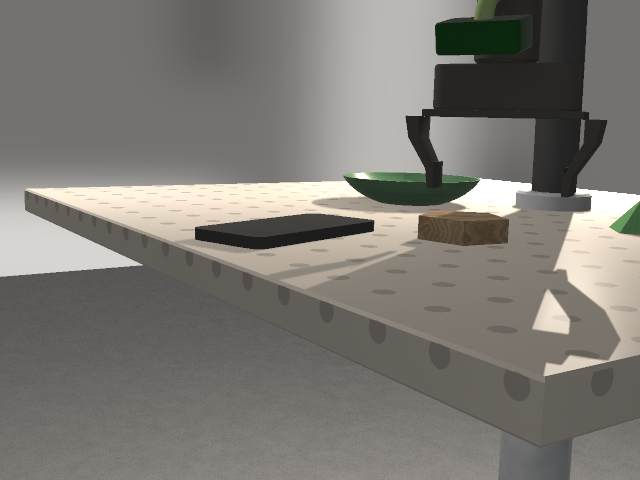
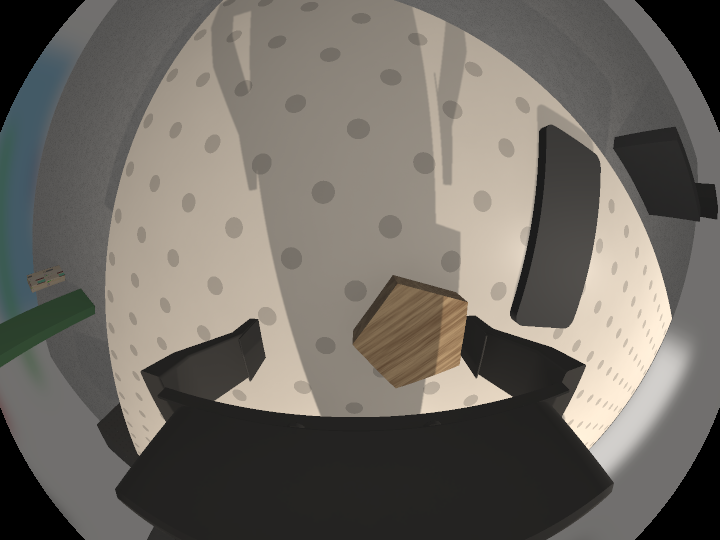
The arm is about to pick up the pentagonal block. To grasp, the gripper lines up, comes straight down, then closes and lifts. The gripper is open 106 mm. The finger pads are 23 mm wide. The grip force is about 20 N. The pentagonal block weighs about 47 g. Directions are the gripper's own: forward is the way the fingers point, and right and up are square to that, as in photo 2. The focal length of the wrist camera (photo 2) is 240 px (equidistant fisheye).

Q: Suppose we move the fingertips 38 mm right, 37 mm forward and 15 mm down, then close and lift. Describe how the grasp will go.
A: It's held firmly, and lifts cleanly.

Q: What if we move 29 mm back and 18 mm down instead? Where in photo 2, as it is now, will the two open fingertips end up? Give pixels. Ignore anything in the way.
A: [248, 401] and [478, 397]

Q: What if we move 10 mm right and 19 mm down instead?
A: [285, 369] and [473, 363]

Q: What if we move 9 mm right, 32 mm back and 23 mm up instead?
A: [243, 326] and [520, 318]

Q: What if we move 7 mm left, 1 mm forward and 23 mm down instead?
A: [260, 371] and [445, 371]

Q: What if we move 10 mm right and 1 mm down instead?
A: [280, 342] and [479, 336]

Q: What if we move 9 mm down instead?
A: [265, 353] and [460, 350]
